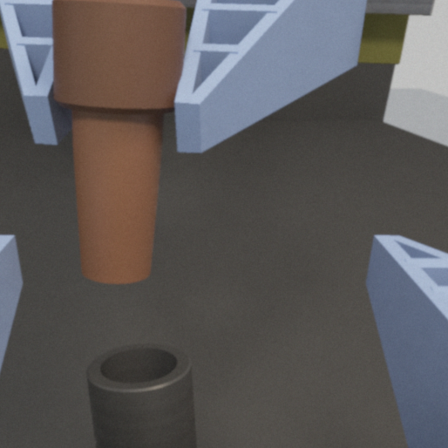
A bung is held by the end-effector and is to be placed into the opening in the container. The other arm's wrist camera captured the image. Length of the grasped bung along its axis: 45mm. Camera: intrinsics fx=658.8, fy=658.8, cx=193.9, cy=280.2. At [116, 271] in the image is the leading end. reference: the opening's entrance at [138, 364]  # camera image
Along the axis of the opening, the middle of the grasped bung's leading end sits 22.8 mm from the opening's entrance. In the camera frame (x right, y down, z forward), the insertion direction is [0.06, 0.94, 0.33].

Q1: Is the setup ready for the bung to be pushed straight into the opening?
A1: No. Tilt the bung's tail end 6° to the left and 2° further from the camera, pivoting on its leading end. Move the bung 2.5 mm to the right and 8.2 mm further from the camera. Then guide it straight in.

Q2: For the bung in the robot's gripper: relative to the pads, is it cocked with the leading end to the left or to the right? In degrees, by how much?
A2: Left, 1°

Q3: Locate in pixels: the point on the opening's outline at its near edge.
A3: [141, 382]

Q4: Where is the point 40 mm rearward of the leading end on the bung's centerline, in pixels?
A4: [119, 31]

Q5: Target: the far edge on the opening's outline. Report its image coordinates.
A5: [136, 348]

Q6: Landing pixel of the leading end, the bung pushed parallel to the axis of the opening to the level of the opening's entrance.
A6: [128, 385]

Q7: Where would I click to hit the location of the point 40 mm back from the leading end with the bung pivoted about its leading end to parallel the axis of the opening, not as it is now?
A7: [91, 31]
